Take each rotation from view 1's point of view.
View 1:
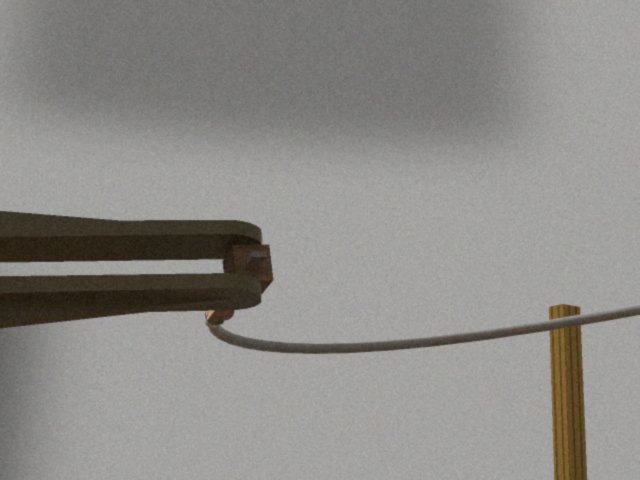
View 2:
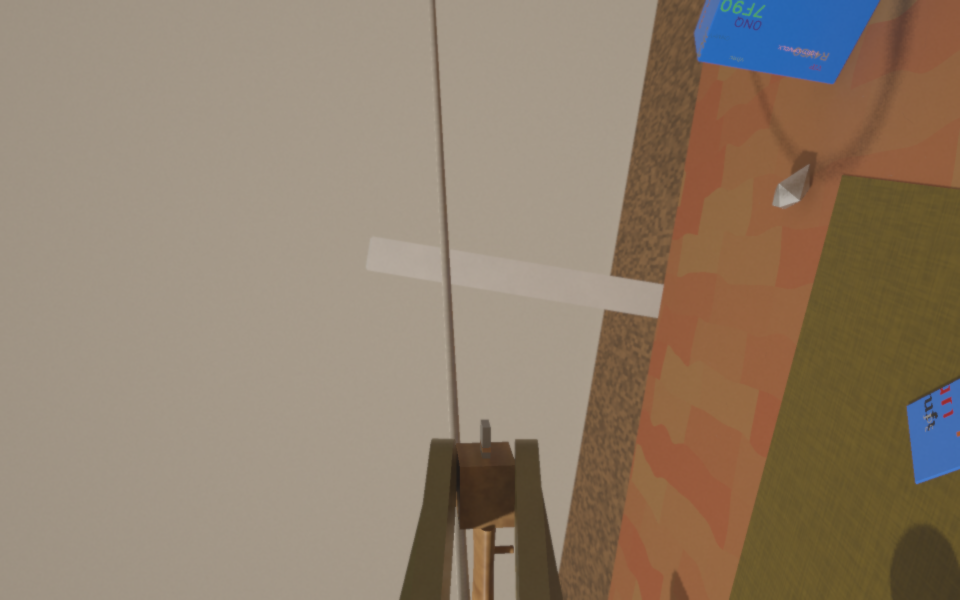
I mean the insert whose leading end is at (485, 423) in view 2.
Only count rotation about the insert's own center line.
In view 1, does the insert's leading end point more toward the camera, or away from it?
Toward
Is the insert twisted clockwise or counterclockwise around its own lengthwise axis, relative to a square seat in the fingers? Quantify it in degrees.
Counterclockwise, 7 degrees
